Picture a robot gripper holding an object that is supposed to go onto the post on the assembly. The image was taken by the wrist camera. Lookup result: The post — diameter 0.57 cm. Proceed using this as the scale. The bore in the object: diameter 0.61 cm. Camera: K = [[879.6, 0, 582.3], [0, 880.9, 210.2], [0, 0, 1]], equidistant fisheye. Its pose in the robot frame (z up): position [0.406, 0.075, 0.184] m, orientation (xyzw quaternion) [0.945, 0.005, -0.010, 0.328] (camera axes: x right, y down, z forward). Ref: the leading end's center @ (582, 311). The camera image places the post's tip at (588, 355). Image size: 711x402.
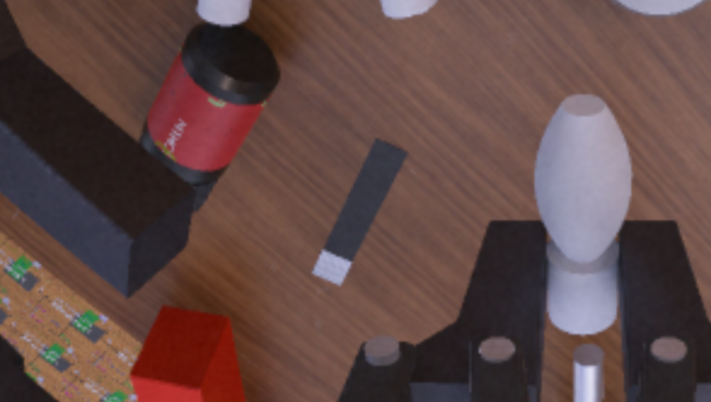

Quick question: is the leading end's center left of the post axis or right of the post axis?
Left

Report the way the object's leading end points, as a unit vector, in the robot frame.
[0.00, -1.00, 0.00]
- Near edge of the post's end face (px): (588, 366)

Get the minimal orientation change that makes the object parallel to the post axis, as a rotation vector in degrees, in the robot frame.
[0, 0, 0]

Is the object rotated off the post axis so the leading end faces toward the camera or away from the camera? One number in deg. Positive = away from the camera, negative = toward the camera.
0
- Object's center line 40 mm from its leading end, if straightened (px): (583, 112)

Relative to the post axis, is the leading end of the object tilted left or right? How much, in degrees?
0 degrees
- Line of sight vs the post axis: 42 degrees

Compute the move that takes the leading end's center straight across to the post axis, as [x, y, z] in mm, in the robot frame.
[1.1, 0.0, -0.4]
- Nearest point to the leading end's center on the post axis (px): (588, 309)
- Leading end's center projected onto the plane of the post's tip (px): (582, 356)
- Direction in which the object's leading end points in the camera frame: [0.00, 0.78, 0.62]
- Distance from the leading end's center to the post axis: 1.1 mm
